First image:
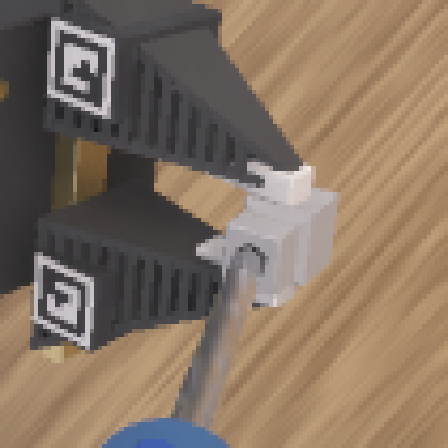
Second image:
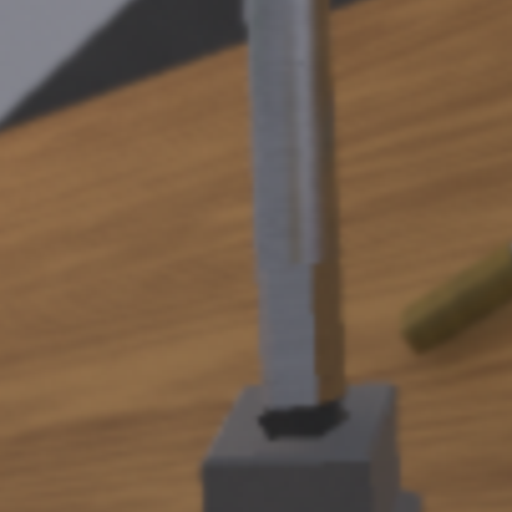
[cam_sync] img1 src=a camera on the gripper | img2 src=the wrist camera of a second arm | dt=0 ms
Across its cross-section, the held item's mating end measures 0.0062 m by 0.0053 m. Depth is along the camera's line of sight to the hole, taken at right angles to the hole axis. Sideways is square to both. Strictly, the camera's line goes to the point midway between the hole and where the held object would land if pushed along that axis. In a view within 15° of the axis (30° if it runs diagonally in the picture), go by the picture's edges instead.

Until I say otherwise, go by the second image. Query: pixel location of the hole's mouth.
(303, 417)
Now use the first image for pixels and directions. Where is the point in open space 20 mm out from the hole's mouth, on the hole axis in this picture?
(194, 305)
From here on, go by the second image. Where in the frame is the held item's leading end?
(304, 405)
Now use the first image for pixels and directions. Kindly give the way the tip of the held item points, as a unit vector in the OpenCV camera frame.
[-0.01, -0.28, 0.96]
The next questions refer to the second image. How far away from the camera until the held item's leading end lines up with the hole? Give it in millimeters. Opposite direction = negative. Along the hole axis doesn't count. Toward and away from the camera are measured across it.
+0.1
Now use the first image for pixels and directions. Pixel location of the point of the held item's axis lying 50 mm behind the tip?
(202, 391)
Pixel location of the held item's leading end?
(247, 263)
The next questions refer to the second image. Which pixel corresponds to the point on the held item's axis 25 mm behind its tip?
(290, 57)
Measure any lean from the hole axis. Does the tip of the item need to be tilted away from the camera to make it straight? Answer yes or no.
yes
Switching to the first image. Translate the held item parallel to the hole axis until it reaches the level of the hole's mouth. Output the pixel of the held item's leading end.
(249, 261)
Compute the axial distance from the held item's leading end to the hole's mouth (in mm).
1.0 mm
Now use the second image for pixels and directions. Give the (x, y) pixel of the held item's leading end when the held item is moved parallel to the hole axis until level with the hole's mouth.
(304, 418)
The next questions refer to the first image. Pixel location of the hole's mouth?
(250, 261)
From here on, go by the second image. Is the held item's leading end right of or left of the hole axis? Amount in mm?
Right, 0.1 mm
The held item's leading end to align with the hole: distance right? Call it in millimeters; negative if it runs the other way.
-0.1
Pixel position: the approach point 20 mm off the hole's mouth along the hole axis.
(293, 151)
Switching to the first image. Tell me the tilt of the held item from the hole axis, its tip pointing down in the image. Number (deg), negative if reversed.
-11.8
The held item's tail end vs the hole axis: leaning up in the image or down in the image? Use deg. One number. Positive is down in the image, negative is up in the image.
+11.8
